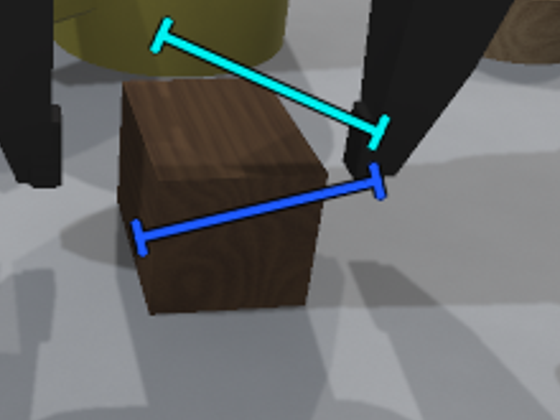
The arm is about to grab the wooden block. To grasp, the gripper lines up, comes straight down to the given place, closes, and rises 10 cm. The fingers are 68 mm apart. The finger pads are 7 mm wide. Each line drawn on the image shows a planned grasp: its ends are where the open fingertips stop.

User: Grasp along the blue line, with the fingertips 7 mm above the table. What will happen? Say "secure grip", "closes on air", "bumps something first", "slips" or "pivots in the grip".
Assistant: bumps something first
